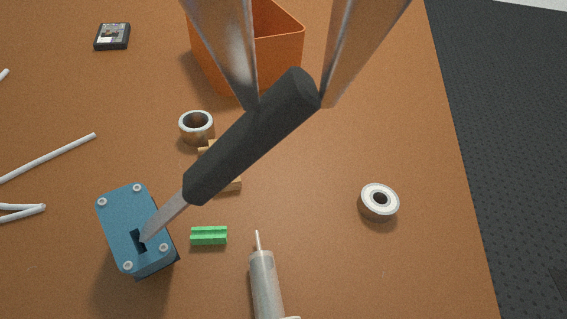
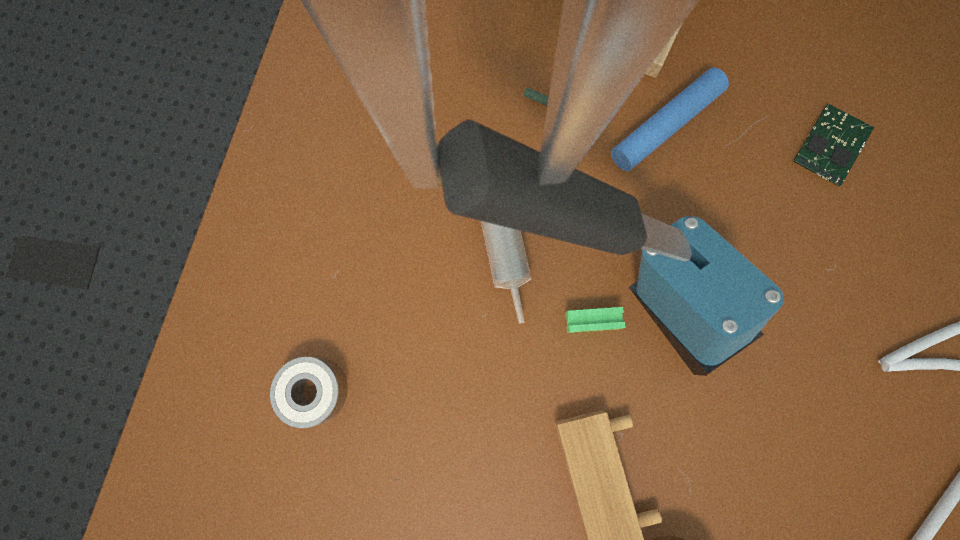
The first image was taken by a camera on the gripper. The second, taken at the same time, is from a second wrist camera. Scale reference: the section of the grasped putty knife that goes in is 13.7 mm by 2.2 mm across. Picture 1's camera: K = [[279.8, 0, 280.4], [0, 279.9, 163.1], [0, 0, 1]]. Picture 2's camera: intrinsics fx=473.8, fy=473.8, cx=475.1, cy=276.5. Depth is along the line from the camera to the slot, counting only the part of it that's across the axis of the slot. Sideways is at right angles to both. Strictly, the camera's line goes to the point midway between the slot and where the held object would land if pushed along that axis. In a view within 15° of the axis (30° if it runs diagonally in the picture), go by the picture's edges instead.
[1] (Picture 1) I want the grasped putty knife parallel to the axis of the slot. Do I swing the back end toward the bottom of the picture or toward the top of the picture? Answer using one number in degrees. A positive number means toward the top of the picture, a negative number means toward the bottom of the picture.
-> -15

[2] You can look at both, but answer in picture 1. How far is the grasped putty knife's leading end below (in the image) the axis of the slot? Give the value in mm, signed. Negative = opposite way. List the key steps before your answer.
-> Tip at (140, 237), slot at (138, 241)
Gap along the axis ≈ 8.1 mm
Pushed straight in, it lands at (142, 239)
Its miss has a component of 2.0 px toward the top of the picture
Scale that way ≈ 1.56 px/mm
Offset = 2.0 / 1.56 = 1.3 mm
=> -1.3

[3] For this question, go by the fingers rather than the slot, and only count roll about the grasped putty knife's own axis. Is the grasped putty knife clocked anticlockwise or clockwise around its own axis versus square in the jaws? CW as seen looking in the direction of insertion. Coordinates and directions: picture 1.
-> Anticlockwise

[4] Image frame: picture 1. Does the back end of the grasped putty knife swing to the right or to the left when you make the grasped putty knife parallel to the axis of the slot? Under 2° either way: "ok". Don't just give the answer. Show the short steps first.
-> Tip at (140, 237)
50 mm back along its center line: (179, 201)
If it were straight, that would be at (120, 218)
The difference has a component of 51.0 px to the right
At about 2.06 px/mm, that's 51.0 / 2.06 = 24.8 mm
Its back end leans asin(24.8 / 50) = 30° that way, so its tip points to the left
=> Left

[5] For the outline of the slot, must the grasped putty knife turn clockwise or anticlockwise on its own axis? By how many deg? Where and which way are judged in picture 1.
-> Anticlockwise, 28°

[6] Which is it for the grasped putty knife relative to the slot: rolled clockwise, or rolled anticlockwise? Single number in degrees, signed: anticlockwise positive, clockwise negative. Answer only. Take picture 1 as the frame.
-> -28
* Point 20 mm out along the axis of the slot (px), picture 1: (131, 235)
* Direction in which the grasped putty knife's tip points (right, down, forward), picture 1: [-0.68, 0.53, 0.51]
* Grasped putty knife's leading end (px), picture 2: (689, 247)
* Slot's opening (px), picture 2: (691, 253)
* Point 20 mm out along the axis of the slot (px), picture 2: (699, 230)
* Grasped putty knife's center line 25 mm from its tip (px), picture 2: (668, 240)
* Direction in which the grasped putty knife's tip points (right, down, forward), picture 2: [0.67, 0.08, 0.74]
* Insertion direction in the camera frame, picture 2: [0.23, 0.43, 0.87]
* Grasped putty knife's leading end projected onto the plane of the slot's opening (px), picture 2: (686, 256)

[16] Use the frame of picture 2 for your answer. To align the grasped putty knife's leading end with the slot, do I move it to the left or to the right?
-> Right
